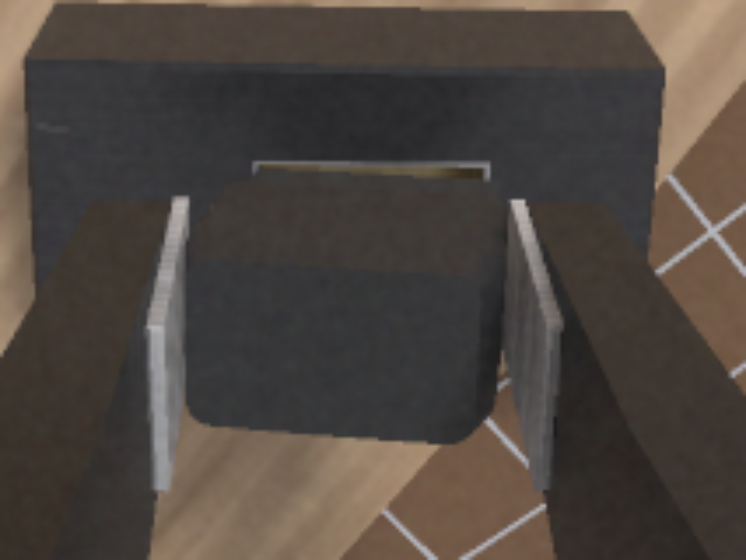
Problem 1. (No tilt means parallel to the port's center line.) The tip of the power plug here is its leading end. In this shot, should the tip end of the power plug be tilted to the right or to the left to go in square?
It should be tilted to the left.
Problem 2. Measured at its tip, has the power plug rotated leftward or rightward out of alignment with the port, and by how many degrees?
Rightward, 8°
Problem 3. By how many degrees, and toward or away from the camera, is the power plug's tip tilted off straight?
7 degrees, away from the camera.
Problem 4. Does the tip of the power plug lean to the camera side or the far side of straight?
It leans to the far side, by 7°.
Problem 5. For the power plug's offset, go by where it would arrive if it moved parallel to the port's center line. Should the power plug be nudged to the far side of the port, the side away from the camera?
Yes
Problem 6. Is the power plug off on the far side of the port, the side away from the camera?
No
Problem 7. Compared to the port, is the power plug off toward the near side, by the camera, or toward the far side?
Toward the near side, 4.7 mm.
